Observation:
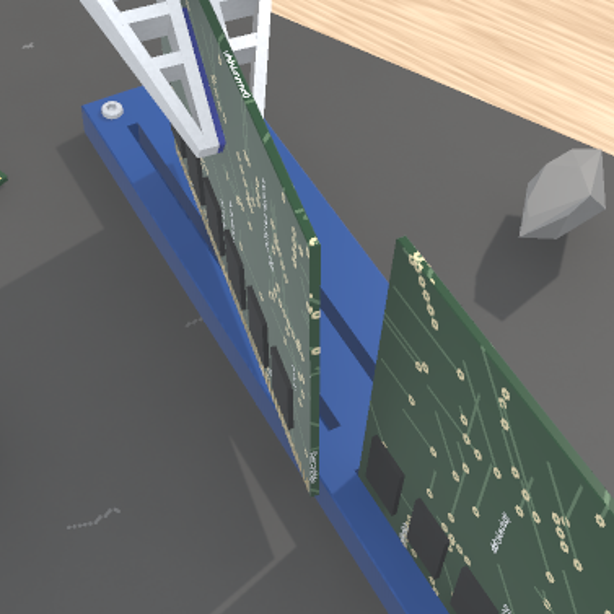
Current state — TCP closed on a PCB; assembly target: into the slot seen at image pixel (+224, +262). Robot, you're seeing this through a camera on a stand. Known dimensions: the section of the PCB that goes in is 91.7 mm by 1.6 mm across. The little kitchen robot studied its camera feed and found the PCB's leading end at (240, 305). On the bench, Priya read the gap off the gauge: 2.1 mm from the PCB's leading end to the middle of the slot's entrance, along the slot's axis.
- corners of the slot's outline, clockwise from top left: (128, 129), (140, 125), (337, 420), (325, 426)
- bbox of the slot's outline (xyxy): [128, 125, 337, 426]
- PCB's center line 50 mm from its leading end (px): (224, 122)
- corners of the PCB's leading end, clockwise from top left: (178, 157), (185, 155), (314, 484), (306, 487)
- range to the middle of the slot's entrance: 25.4 cm
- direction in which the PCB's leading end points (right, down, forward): [0.03, 0.55, 0.83]
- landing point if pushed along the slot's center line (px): (240, 312)
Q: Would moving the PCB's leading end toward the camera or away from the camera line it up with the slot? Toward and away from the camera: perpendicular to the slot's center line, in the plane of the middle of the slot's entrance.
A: away
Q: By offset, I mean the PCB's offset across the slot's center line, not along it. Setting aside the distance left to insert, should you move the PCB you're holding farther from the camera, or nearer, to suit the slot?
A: Farther
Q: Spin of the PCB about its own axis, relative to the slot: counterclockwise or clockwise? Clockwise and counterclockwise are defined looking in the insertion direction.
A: clockwise
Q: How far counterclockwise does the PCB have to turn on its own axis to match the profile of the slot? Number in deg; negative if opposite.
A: 10
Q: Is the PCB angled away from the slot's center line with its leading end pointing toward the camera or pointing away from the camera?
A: away
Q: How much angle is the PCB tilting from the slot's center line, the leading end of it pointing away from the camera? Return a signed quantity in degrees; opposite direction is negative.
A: 2
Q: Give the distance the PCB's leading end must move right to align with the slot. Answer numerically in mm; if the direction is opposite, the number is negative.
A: -3
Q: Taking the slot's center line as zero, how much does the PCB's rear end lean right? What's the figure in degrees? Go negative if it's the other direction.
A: -3
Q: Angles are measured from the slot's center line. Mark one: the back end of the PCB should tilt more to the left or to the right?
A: right
